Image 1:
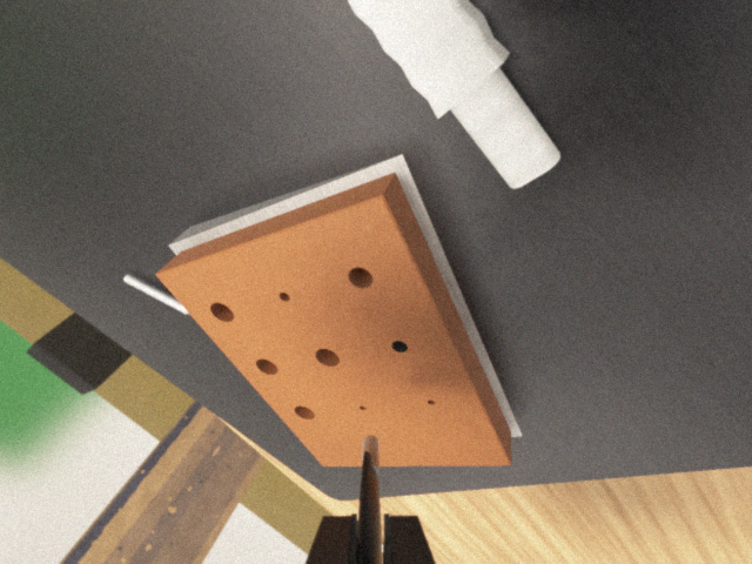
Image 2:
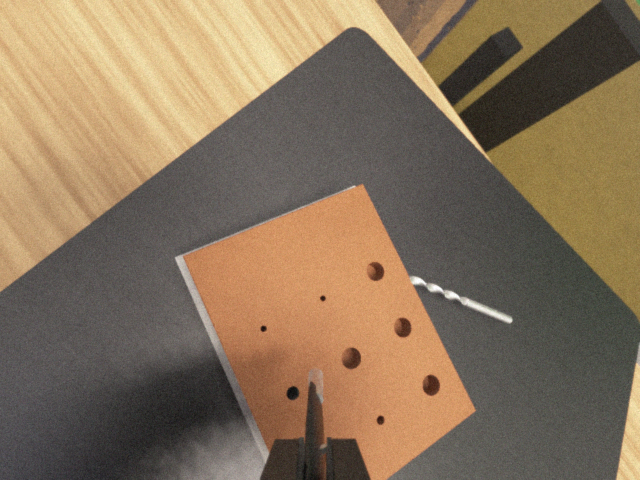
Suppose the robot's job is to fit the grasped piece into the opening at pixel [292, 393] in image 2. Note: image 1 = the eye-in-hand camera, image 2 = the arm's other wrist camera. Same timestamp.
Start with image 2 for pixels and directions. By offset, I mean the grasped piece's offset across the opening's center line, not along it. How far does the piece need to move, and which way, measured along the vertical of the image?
9.1 mm toward the bottom
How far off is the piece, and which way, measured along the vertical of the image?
9.1 mm toward the top
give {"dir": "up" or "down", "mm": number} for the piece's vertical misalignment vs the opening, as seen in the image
{"dir": "up", "mm": 9.1}
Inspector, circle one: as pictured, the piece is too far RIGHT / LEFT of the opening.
Right
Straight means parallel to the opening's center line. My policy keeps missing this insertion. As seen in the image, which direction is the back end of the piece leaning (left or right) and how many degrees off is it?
Left, 13 degrees
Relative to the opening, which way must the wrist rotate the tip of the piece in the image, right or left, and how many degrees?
Left, 13 degrees
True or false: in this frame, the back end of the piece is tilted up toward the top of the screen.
False
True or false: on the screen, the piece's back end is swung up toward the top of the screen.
False
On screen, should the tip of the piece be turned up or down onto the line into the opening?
down
